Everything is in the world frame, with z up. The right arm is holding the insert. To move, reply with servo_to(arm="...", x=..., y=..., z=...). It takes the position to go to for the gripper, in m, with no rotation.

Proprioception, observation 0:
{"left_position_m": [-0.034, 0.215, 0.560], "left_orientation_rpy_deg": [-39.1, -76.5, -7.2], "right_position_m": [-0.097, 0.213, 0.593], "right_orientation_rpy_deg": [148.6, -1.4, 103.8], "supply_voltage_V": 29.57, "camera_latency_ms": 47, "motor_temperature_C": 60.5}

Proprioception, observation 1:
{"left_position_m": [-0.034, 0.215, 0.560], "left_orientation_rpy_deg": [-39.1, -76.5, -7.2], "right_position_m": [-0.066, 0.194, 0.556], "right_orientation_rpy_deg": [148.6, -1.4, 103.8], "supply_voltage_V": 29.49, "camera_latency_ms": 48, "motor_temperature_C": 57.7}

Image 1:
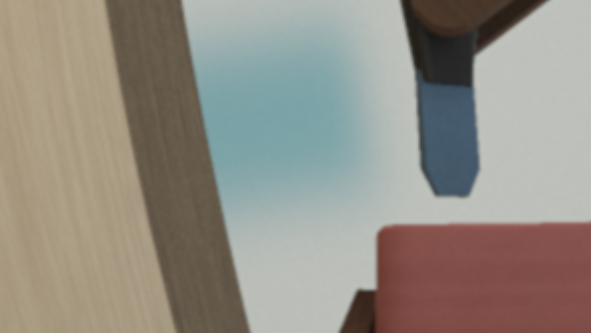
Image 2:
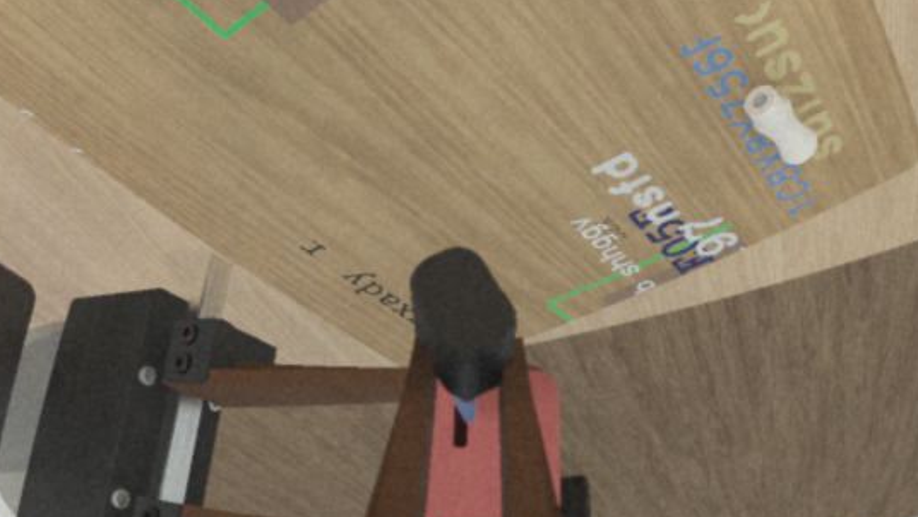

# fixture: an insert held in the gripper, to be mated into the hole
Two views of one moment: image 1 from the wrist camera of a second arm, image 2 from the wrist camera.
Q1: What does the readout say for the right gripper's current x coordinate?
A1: -0.066
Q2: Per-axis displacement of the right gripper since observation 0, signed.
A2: [0.031, -0.019, -0.037]
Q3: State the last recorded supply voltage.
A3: 29.49 V
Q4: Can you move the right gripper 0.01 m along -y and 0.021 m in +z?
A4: servo_to(arm="right", x=-0.066, y=0.184, z=0.577)
